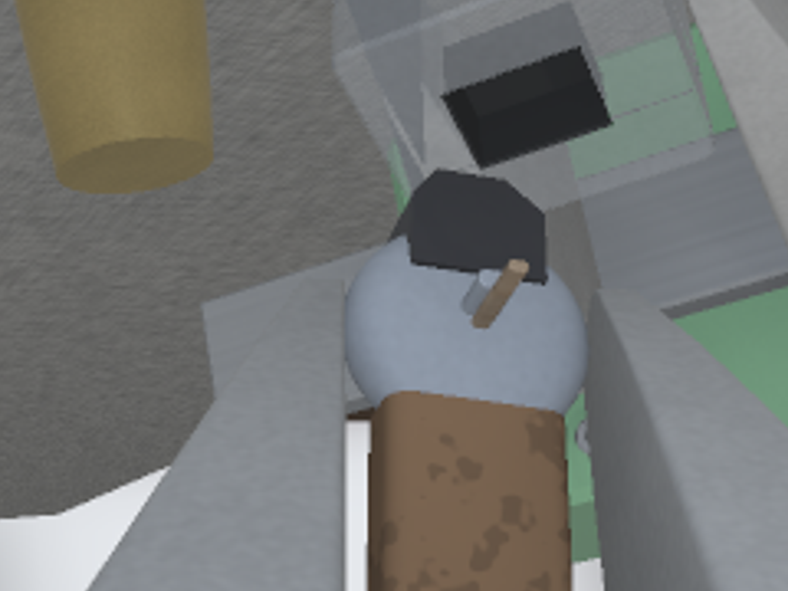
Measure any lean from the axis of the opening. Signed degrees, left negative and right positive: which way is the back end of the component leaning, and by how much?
-2.4°
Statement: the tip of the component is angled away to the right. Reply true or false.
true
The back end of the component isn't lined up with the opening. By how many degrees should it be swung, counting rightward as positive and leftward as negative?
+2.4°
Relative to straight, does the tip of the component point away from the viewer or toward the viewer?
toward
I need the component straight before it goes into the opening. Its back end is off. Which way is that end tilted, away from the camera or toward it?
Away from the camera.
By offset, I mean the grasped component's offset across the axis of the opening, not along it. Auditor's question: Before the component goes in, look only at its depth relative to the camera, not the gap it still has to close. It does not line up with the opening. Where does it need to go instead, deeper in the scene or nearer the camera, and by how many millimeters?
Nearer the camera, 1.5 mm
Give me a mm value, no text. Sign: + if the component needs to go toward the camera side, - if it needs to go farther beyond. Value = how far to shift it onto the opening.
1.5
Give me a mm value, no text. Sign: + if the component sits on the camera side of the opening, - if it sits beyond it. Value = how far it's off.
-1.5
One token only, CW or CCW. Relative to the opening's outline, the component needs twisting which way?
CCW
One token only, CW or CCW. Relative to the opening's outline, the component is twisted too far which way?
CW
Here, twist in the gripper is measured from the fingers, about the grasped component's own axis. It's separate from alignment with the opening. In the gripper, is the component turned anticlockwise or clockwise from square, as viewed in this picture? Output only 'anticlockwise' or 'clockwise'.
clockwise
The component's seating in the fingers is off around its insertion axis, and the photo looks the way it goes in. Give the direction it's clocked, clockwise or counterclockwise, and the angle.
clockwise, 12.4°
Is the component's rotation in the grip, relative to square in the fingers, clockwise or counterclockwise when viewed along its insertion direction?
Clockwise
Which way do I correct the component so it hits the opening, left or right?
right
